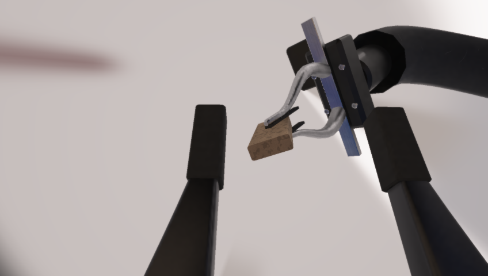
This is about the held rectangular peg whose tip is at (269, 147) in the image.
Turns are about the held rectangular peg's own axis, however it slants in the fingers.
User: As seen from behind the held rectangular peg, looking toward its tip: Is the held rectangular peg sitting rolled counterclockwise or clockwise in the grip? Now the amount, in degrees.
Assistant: Counterclockwise, 3 degrees

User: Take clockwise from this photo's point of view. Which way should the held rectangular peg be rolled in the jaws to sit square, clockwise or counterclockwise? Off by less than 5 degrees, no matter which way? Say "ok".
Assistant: ok

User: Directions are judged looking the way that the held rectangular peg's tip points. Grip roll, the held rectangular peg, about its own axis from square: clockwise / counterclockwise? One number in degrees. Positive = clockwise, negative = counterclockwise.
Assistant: -3
